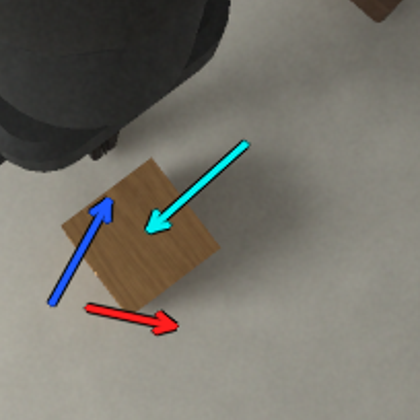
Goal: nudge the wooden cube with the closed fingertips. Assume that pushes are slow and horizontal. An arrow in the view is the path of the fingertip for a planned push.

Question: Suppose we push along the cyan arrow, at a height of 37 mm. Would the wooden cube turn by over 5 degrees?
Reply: No.
